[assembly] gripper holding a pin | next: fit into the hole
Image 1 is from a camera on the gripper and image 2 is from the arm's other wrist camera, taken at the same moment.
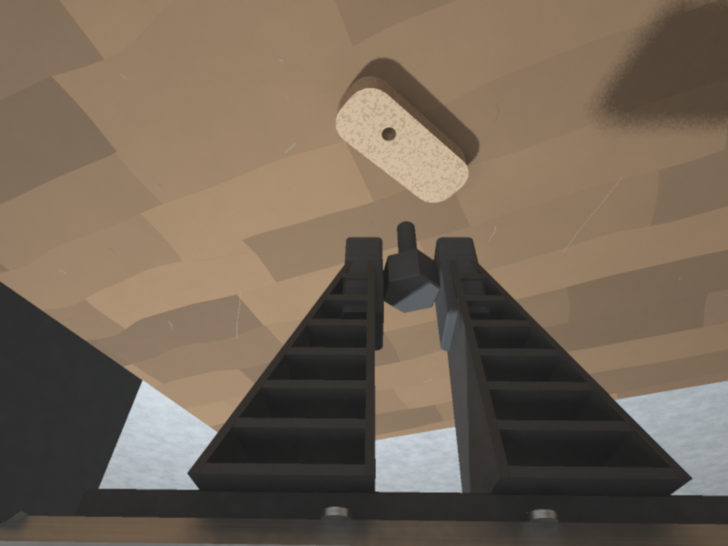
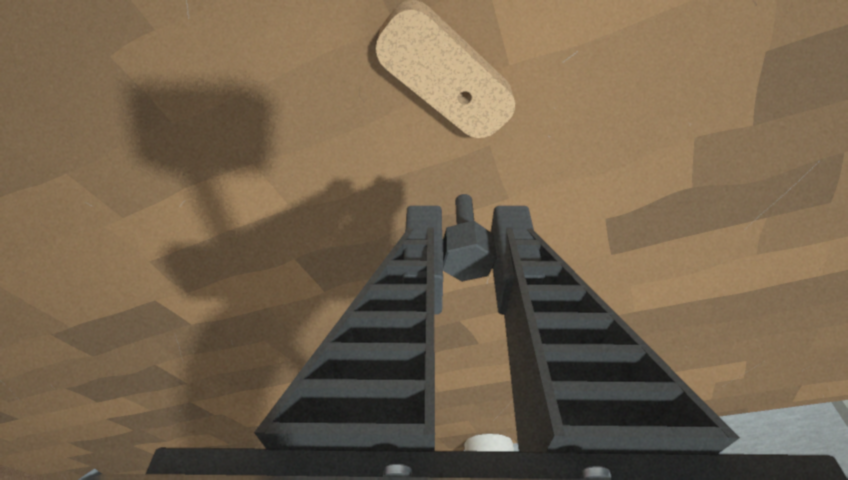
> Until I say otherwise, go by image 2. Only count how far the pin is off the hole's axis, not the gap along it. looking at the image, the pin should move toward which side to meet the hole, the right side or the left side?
the right side
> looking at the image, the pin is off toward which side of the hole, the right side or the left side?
the left side
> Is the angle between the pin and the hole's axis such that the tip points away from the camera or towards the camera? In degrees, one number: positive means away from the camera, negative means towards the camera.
0
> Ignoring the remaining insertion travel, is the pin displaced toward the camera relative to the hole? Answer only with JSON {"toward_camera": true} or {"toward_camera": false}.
{"toward_camera": false}
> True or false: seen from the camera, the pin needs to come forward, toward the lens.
True
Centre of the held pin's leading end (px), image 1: [405, 228]
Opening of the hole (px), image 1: [389, 134]
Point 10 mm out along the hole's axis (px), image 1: [389, 146]
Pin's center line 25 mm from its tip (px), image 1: [410, 283]
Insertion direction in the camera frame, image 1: [0.01, -0.71, 0.70]
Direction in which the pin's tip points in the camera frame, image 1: [0.01, -0.71, 0.70]
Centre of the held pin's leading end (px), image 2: [463, 200]
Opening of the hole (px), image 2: [464, 98]
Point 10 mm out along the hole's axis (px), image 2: [465, 109]
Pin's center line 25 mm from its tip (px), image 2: [467, 253]
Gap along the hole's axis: 67.7 mm
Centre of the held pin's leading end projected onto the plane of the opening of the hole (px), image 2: [456, 104]
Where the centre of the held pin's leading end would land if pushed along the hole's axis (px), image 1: [397, 128]
